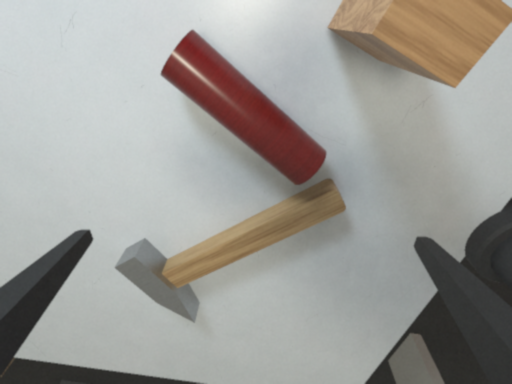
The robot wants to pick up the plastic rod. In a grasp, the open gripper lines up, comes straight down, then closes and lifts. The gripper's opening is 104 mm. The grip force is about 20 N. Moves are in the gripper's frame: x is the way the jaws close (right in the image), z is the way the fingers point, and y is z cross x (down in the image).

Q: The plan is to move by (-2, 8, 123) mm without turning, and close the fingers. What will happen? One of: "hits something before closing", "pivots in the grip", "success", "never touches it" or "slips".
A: never touches it

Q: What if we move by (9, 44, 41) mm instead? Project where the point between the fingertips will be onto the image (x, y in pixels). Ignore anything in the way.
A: (272, 252)

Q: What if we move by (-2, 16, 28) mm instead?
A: (250, 223)

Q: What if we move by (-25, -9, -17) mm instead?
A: (150, 251)

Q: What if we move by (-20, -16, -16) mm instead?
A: (167, 227)

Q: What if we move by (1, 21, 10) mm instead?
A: (254, 262)

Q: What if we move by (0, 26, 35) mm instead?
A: (254, 232)
